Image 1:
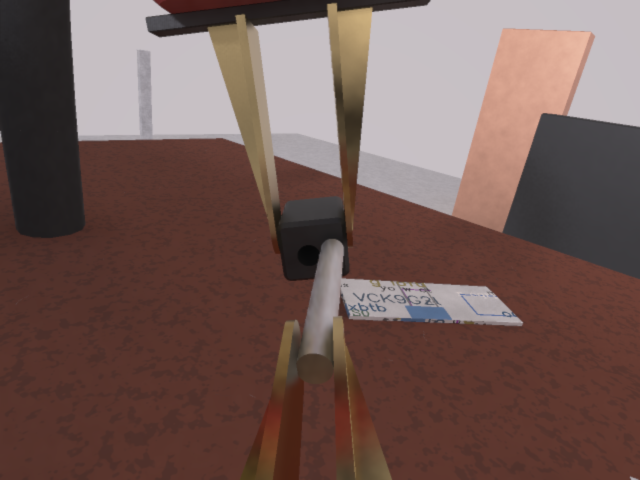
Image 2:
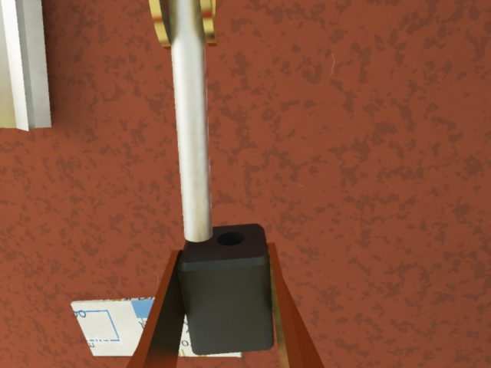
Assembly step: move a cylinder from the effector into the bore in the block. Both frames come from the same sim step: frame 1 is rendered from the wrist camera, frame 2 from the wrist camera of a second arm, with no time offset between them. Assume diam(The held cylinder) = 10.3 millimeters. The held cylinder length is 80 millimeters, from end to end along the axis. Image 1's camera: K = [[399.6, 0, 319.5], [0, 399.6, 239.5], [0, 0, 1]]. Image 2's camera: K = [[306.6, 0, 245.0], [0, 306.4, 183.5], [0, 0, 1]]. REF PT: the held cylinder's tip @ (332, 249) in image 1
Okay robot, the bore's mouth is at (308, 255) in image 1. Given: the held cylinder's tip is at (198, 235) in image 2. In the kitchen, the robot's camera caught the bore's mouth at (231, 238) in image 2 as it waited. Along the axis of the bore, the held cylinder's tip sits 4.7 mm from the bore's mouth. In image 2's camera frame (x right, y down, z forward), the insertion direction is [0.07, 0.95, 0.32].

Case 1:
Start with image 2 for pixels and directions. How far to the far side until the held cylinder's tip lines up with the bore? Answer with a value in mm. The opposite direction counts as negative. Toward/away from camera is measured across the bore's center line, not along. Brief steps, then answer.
Image 2: leading end at (198, 235), bore at (231, 238)
Image 1: leading end at (332, 249), bore at (308, 255)
Let g be the gap along the axis, d the offset away from image 2's camera, and s the offset to the right in image 2
s ≈ -11.8 mm
In image 2 it looks 2.5 mm out along the axis: 0.88 g + 0.47 d + 0.03 s = 2.5
In image 1 it looks -4.0 mm out along the axis: 0.4 g + 0.86 d + 0.3 s = -4.0
Solving: g = 4.7 mm, d = -2.7 mm
=> 2.7

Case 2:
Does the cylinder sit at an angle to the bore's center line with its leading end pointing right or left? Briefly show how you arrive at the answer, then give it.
Leading end at (198, 235)
50 mm back along its center line: (190, 93)
If it were straight, that would be at (179, 94)
The difference has a component of 11.6 px right
At about 3.19 px/mm, that's 11.6 / 3.19 = 3.6 mm
Its tail end leans asin(3.6 / 50) = 4° that way, so its leading end points left
=> Left

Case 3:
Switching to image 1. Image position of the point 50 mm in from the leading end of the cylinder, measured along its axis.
(323, 308)

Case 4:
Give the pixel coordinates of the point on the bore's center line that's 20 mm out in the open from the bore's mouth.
(306, 274)

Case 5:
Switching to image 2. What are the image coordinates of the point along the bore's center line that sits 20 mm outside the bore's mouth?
(226, 189)

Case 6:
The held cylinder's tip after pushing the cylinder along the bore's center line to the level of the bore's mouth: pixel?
(200, 246)

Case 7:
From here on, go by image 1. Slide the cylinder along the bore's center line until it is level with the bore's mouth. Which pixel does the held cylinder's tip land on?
(332, 245)

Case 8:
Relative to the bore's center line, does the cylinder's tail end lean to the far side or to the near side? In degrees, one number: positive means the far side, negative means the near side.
1

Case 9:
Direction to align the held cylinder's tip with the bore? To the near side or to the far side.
Far side

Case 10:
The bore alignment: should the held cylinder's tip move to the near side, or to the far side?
Far side
